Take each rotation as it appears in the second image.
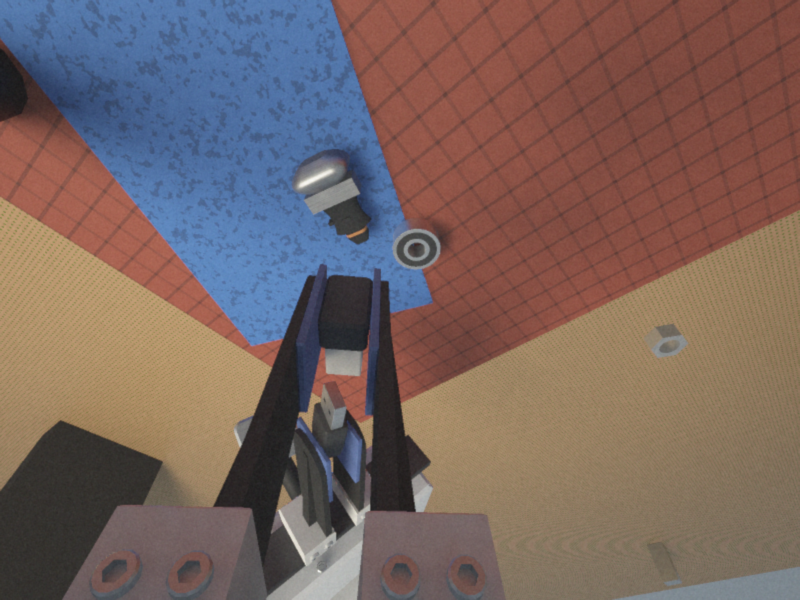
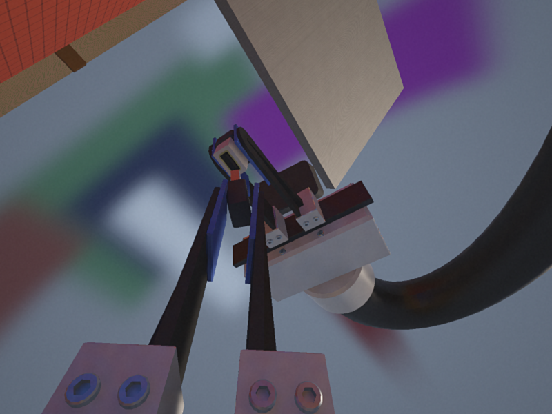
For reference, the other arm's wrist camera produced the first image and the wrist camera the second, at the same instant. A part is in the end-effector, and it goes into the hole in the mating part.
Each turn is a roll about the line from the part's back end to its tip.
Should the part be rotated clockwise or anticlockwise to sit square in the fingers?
Clockwise

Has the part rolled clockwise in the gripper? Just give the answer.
No
